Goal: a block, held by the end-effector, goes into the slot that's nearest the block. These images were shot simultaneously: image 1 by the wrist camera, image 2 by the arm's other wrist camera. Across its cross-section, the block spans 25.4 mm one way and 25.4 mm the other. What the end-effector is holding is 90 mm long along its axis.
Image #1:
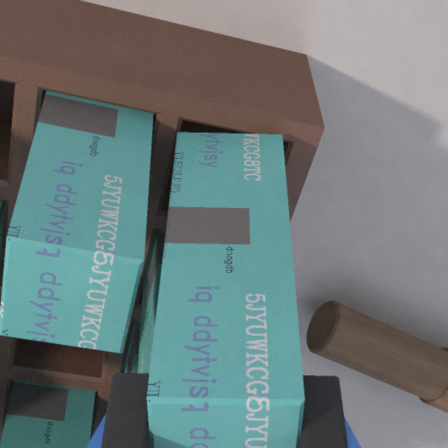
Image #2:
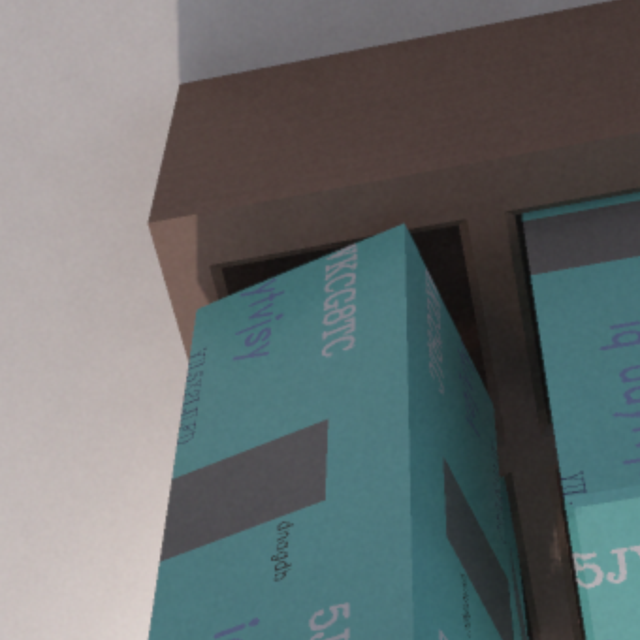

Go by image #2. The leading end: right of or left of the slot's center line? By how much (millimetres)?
2 mm left
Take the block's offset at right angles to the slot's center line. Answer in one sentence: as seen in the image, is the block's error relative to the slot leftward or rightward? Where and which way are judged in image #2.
Its error is leftward.
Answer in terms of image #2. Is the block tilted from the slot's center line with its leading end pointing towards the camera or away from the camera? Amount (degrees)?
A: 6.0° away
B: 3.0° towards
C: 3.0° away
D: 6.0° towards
B
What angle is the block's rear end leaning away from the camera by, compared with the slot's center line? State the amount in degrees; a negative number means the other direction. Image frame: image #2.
3.0
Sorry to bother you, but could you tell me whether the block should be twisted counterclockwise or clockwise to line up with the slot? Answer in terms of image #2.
Clockwise
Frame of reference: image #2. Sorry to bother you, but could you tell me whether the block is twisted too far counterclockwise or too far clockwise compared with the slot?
Counterclockwise
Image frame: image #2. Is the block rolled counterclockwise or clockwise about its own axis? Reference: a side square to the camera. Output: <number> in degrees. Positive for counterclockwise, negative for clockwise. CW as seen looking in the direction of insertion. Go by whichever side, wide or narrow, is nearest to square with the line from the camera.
26.4
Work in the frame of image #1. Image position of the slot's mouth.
(223, 179)
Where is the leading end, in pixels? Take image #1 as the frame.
(229, 177)
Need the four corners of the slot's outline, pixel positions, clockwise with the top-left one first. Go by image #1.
(182, 121), (289, 144), (259, 231), (160, 212)
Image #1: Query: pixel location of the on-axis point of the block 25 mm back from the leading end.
(228, 234)
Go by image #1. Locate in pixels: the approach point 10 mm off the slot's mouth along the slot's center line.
(224, 201)
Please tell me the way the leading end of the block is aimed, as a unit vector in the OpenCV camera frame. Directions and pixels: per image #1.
[-0.01, -0.66, 0.75]
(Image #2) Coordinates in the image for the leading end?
(348, 354)
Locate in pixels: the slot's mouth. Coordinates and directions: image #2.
(363, 357)
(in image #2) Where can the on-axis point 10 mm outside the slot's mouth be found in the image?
(362, 401)
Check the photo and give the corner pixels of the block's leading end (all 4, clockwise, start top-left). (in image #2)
(206, 308), (401, 228), (484, 399), (300, 469)
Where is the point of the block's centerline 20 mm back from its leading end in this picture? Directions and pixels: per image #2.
(345, 454)
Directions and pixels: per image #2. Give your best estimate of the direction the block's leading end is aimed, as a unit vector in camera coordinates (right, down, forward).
[-0.01, -0.66, 0.75]
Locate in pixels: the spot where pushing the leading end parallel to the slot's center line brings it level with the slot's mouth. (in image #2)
(348, 350)
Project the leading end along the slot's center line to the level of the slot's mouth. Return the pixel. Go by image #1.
(229, 175)
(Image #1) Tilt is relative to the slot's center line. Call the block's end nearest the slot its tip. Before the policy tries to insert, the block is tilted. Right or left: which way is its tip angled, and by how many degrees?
Right, 2.5 degrees
